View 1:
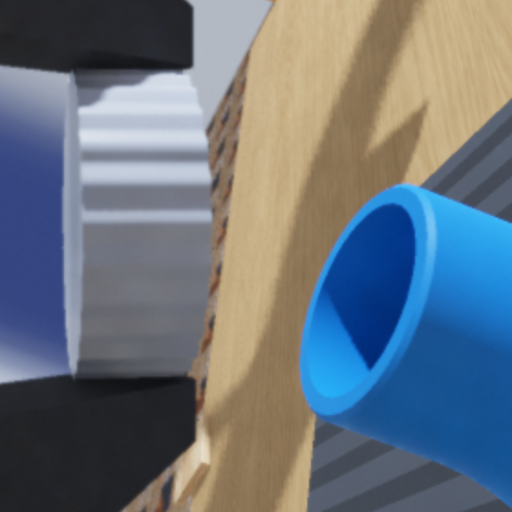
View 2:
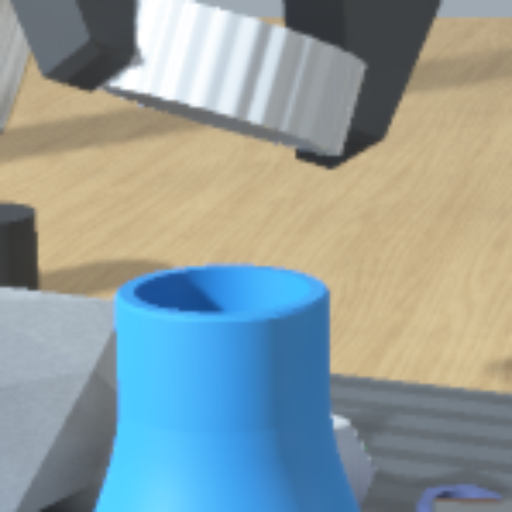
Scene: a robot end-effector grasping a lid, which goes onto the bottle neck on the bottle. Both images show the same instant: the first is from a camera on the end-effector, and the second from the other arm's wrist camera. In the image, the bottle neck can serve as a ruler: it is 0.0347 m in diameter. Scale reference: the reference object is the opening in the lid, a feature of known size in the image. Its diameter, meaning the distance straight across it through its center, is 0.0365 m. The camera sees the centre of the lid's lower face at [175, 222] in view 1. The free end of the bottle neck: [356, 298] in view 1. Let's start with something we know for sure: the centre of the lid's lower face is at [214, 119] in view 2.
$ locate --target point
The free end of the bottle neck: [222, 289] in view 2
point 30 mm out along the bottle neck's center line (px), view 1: [156, 222]
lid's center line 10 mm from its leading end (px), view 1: [103, 223]
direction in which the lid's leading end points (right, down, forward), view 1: [0.99, 0.00, 0.11]
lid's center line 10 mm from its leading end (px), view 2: [231, 57]
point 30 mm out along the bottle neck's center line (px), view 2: [218, 103]
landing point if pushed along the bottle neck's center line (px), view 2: [218, 290]
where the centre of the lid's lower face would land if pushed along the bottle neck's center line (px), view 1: [358, 292]
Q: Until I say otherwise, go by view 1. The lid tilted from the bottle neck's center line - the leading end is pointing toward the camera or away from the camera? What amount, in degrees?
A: away, 3°
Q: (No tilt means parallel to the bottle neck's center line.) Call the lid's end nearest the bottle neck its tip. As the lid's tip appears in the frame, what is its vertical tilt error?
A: Tip tilted up
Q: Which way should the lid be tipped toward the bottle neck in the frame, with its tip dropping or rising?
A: dropping
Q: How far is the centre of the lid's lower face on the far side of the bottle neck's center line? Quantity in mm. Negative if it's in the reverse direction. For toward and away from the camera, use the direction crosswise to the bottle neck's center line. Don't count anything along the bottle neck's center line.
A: 0.2
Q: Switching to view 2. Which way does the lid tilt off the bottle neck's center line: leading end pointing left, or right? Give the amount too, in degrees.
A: left, 17°
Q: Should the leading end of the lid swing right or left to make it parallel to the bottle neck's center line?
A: right
